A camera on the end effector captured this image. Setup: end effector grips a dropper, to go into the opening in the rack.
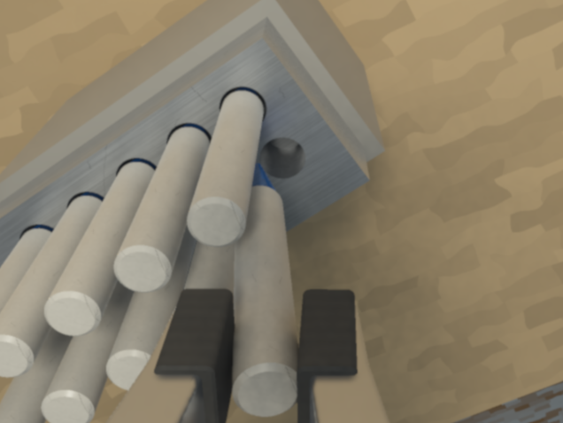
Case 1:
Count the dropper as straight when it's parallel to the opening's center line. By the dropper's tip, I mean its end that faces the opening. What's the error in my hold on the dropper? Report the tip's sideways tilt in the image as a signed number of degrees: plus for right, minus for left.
-5°
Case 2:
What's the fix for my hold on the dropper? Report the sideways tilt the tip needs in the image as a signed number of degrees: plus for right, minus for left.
5°
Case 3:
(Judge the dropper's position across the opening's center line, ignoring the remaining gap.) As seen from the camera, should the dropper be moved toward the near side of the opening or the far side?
far
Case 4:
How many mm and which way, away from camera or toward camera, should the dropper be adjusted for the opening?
2 mm away from the camera.
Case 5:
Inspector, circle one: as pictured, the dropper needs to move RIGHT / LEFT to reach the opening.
Right
